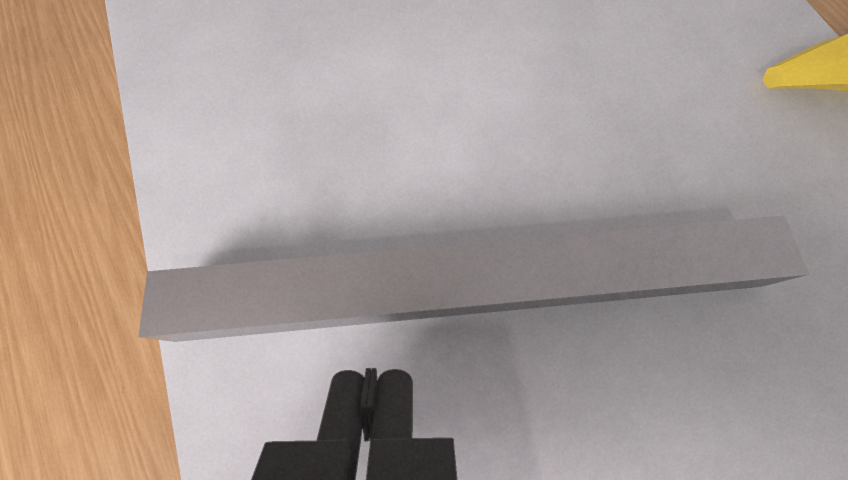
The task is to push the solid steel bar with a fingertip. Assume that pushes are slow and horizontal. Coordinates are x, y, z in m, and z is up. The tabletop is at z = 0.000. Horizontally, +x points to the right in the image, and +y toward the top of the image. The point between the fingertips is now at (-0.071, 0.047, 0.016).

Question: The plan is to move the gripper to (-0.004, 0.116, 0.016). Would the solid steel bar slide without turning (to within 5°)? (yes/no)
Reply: yes

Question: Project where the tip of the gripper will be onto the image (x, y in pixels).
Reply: (551, 196)

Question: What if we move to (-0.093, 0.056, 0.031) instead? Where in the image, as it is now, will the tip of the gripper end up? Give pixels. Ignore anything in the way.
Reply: (296, 352)
